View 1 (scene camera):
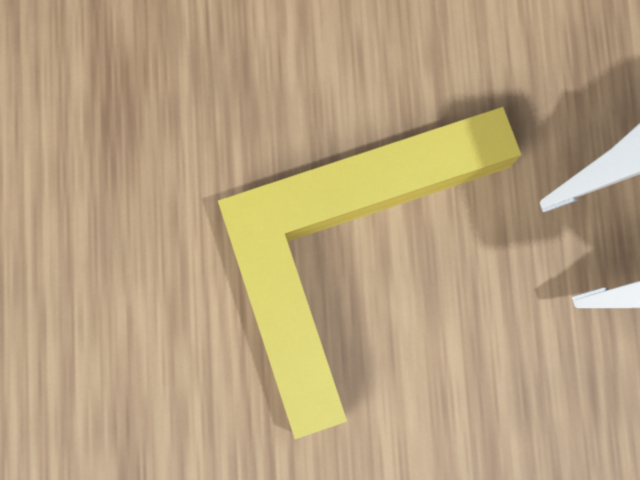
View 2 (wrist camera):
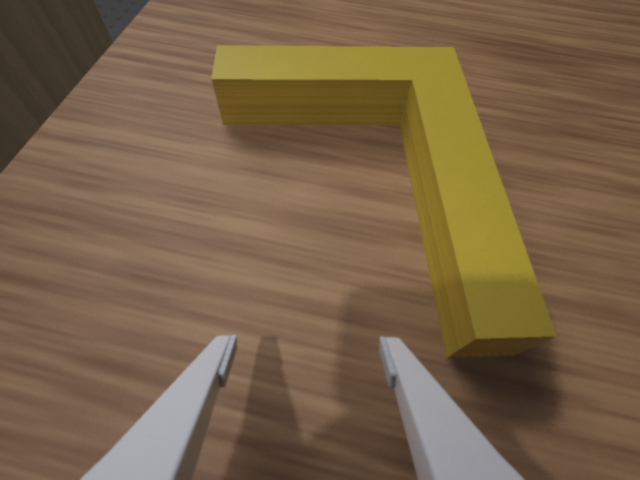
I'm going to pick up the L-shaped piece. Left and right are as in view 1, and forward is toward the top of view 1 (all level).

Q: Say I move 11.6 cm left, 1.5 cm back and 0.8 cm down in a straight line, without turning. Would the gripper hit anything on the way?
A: Yes
